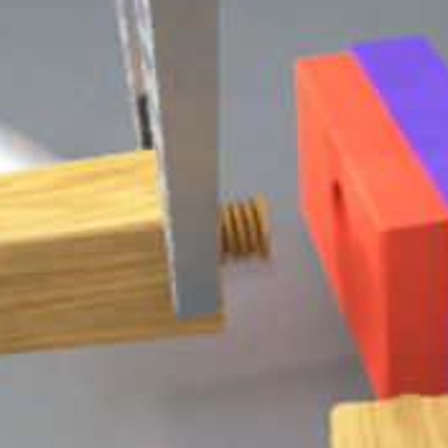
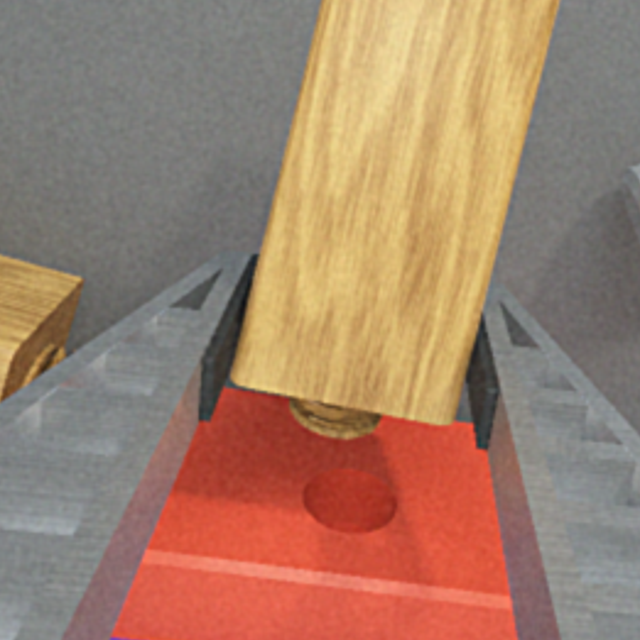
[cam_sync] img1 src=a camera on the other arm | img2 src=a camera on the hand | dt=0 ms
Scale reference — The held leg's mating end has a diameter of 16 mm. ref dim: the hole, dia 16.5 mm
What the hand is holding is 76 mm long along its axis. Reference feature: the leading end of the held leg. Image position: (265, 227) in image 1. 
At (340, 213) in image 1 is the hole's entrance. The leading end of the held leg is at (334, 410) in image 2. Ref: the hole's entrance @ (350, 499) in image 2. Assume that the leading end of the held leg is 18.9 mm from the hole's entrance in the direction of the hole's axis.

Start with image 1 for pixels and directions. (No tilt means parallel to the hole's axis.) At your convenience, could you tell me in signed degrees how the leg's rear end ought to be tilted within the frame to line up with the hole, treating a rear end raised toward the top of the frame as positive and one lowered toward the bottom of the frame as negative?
-1.8°
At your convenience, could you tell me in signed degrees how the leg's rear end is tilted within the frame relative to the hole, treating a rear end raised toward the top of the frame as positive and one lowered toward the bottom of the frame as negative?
+1.8°
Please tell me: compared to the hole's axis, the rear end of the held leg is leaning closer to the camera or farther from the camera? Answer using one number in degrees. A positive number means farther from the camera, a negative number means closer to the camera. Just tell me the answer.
2.5
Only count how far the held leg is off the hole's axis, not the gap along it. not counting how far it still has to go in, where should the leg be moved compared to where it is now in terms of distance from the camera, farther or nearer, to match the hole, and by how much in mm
farther, 6.1 mm
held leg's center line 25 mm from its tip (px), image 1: (155, 242)
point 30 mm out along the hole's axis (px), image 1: (215, 233)
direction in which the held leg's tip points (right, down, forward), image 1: [0.97, -0.09, 0.23]
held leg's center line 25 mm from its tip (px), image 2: (368, 273)
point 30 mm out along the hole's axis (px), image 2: (379, 347)
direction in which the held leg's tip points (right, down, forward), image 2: [-0.24, 0.93, 0.26]
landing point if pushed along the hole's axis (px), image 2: (317, 506)
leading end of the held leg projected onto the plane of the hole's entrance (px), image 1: (345, 215)
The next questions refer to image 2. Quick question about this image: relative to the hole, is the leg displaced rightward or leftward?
It's displaced leftward.
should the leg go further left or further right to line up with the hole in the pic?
further right
